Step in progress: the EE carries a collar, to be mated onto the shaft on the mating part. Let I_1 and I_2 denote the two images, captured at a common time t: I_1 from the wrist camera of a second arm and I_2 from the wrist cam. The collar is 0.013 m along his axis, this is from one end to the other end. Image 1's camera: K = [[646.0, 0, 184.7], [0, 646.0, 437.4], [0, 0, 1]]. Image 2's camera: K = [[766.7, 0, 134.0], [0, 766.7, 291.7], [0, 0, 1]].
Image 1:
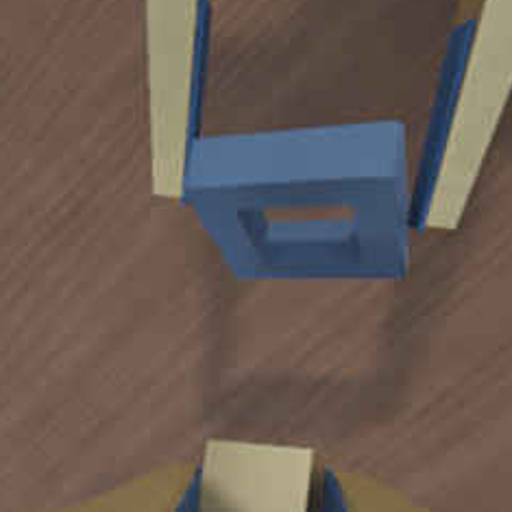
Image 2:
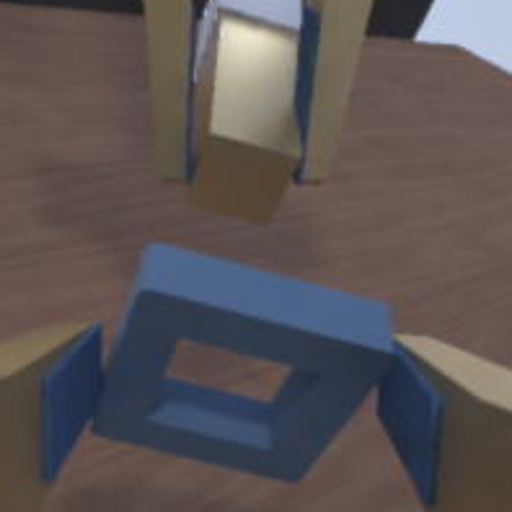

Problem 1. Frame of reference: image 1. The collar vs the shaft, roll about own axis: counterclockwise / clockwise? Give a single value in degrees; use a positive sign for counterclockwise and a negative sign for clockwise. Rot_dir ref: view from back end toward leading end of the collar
0
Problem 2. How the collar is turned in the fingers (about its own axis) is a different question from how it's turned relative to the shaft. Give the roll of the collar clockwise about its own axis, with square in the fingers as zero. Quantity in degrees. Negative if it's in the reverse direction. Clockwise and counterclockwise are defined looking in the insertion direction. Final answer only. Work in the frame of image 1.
18
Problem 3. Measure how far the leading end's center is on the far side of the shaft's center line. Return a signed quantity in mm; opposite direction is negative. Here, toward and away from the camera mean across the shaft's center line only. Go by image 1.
1.4
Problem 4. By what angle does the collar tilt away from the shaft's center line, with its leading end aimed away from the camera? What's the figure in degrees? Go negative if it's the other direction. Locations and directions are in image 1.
0
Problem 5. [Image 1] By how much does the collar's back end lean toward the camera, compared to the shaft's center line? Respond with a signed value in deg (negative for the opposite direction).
0
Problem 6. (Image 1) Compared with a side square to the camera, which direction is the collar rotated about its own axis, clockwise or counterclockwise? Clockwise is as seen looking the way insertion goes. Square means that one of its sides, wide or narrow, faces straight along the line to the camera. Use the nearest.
clockwise
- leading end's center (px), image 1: (301, 237)
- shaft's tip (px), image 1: (271, 454)
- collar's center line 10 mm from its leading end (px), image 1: (307, 201)
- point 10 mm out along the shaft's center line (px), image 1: (276, 413)
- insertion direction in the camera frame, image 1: [-0.16, 0.97, -0.17]
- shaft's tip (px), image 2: (240, 182)
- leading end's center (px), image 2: (230, 350)
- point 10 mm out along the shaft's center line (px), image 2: (238, 206)
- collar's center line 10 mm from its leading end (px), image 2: (228, 387)
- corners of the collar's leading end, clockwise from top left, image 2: (148, 238), (393, 304), (296, 437), (96, 387)
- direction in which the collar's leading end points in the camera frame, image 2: [0.13, -0.71, 0.69]
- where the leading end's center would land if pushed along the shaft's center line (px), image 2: (238, 186)
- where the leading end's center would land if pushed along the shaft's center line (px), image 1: (271, 455)
